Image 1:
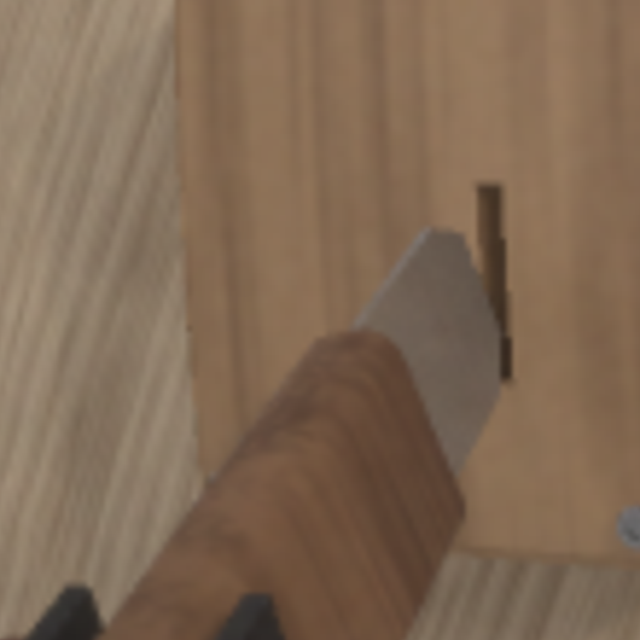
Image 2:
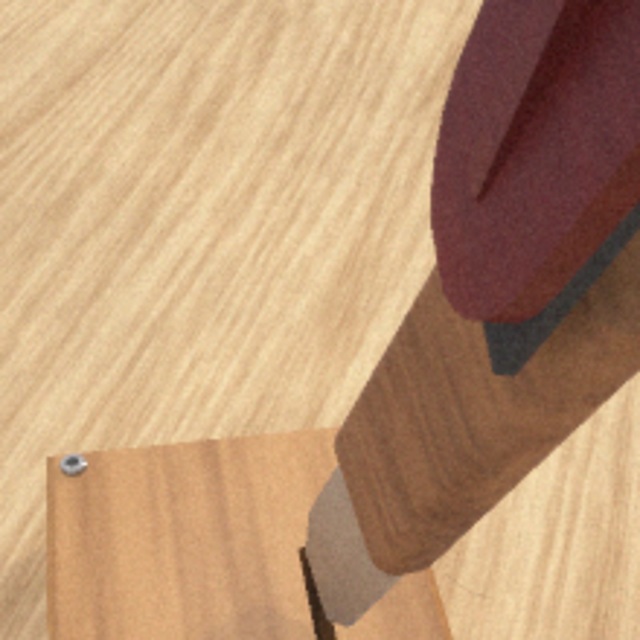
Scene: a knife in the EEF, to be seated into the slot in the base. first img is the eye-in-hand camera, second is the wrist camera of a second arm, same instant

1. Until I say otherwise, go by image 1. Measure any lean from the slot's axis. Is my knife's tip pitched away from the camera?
Yes.
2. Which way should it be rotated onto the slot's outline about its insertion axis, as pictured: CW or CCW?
CW
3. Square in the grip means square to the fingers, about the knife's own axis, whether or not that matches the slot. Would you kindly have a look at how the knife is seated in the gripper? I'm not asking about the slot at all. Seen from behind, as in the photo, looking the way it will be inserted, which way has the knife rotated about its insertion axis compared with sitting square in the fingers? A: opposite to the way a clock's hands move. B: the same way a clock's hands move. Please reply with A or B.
A
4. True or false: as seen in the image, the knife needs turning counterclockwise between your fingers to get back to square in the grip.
False
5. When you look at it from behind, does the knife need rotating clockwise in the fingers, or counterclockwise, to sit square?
clockwise
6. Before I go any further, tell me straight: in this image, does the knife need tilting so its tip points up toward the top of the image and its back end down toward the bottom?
No
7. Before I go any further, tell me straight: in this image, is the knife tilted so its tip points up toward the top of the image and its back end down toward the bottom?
Yes
